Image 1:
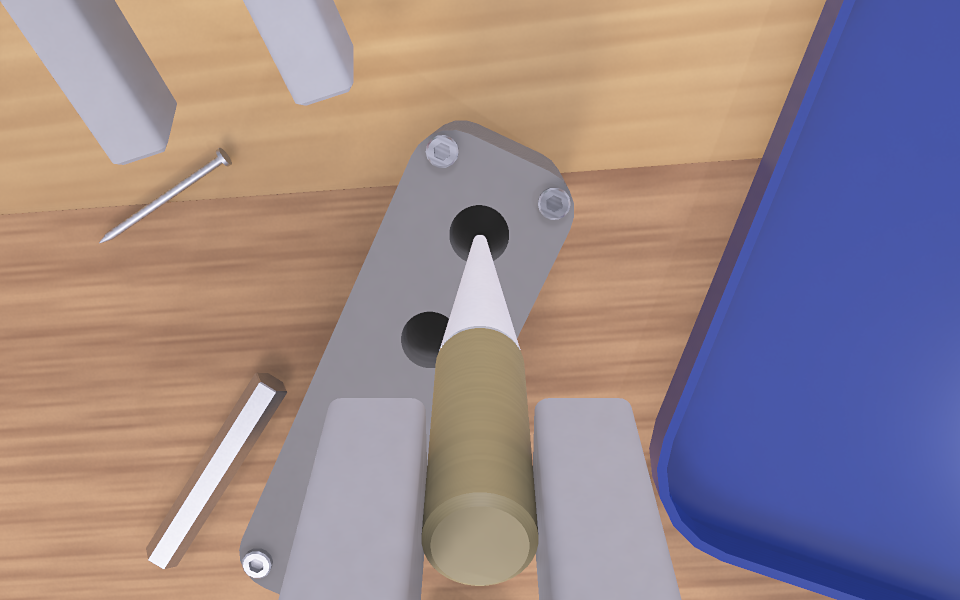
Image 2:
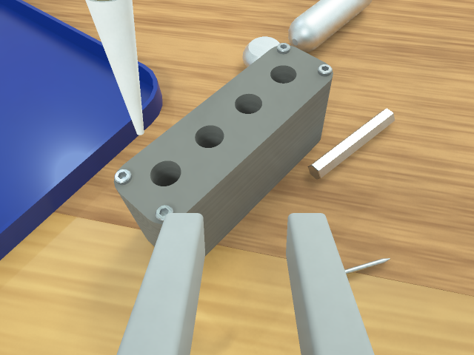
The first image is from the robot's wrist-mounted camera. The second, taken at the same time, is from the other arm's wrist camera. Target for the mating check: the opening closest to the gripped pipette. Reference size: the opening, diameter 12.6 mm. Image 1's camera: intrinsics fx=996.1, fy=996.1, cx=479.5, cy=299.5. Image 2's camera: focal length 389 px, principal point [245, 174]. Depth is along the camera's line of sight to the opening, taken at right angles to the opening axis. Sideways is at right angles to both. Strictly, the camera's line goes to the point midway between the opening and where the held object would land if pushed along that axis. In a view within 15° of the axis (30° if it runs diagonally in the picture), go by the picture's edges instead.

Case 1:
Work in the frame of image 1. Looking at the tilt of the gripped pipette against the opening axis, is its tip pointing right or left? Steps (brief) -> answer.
Tip at [479, 241]
50 mm back along its center line: [479, 381]
If it were straight, that would be at [469, 302]
The difference has a component of 10.3 px right
At about 7.52 px/mm, that's 10.3 / 7.52 = 1.4 mm
Its rear end leans asin(1.4 / 50) = 2° that way, so its tip points left
Final answer: Left
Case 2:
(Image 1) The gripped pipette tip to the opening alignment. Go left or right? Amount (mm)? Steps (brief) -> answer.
Tip at [479, 241], opening at [479, 234]
Gap along the axis ≈ 29.3 mm
Pushed straight in, it lands at [483, 218]
Its miss has a component of 4.7 px right
Scale that way ≈ 4.78 px/mm
Offset = 4.7 / 4.78 = 1.0 mm
Final answer: Left, 1.0 mm
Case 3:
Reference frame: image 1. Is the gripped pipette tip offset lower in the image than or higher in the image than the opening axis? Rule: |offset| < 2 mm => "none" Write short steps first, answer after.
Tip at [479, 241], opening at [479, 234]
Gap along the axis ≈ 29.3 mm
Pushed straight in, it lands at [483, 218]
Its miss has a component of 16.6 px up in the image
Scale that way ≈ 4.74 px/mm
Offset = 16.6 / 4.74 = 3.5 mm
Final answer: Higher
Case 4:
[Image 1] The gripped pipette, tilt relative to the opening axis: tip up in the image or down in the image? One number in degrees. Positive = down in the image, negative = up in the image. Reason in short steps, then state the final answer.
Tip at [479, 241]
50 mm back along its center line: [479, 381]
If it were straight, that would be at [469, 302]
The difference has a component of 81.1 px down in the image
At about 7.27 px/mm, that's 81.1 / 7.27 = 11.2 mm
Its rear end leans asin(11.2 / 50) = 13° that way, so its tip points up in the image
Final answer: -13
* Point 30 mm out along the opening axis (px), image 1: [474, 260]
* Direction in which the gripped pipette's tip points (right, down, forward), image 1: [0.00, -0.43, 0.90]
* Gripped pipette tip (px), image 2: [140, 132]
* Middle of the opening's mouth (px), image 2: [165, 173]
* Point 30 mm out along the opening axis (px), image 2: [147, 124]
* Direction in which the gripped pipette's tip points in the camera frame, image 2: [0.00, 0.72, 0.69]
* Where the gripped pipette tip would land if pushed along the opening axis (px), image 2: [159, 179]
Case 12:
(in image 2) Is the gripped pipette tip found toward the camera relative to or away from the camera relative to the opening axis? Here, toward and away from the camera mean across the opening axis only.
Toward
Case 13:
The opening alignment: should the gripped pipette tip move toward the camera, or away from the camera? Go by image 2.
Away
